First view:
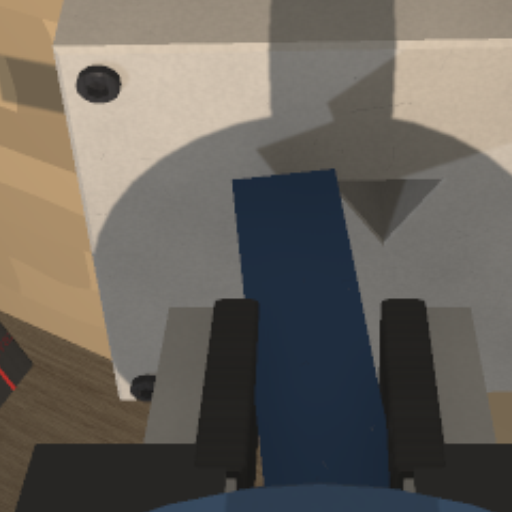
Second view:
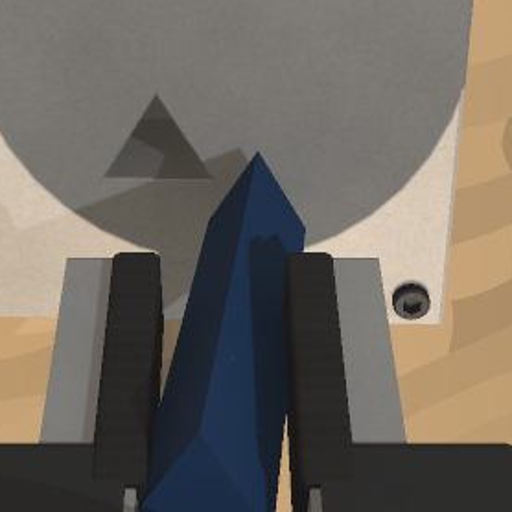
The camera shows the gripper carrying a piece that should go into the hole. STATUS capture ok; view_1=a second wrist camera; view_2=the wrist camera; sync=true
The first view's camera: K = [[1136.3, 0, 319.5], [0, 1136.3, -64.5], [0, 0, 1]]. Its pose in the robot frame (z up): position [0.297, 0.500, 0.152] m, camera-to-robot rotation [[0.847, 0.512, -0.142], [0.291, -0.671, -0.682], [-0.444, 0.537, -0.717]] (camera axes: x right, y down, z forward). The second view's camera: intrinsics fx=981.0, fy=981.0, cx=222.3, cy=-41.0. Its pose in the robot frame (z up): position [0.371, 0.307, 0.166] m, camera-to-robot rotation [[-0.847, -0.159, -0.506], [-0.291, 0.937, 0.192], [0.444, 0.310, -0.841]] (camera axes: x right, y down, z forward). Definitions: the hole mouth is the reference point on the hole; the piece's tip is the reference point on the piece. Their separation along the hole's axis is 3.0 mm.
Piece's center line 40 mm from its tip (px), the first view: (325, 470)
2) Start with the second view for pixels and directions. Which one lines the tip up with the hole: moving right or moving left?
Left
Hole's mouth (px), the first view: (386, 202)
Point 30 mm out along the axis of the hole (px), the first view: (403, 392)
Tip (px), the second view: (257, 200)
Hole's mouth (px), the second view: (157, 152)
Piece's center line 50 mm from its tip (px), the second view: (201, 489)
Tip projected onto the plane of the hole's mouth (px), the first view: (284, 177)
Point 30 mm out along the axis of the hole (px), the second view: (134, 287)
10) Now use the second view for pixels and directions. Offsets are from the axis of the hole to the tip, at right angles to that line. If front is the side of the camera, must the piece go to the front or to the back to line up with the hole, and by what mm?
To the front, 5 mm.
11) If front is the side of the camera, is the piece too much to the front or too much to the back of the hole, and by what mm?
Too much to the back, 5 mm.
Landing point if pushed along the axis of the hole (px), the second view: (257, 188)
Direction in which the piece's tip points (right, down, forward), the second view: [0.14, -0.34, 0.93]
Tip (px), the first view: (284, 193)
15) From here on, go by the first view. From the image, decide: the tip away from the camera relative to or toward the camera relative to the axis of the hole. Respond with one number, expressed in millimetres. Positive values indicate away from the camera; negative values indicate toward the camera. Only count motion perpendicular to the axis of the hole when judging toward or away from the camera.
-6
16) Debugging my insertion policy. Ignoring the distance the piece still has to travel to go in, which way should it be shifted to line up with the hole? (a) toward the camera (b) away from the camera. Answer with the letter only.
b
